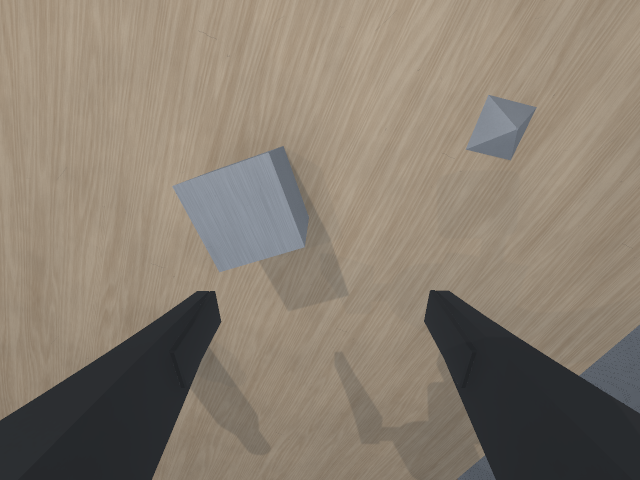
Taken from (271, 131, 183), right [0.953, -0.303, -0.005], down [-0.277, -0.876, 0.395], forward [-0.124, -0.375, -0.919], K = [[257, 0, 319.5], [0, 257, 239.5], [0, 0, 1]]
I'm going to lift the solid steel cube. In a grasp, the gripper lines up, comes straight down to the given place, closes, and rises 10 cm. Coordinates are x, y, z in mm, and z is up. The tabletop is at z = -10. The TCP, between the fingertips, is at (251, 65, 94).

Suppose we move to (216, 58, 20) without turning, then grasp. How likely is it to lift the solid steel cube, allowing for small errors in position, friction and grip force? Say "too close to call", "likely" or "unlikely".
unlikely

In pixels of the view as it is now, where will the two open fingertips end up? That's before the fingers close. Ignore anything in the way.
(218, 260) and (340, 260)

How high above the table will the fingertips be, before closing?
30 mm

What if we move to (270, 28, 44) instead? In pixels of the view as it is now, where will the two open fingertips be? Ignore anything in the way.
(299, 295) and (435, 295)

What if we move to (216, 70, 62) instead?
(177, 279) and (338, 278)
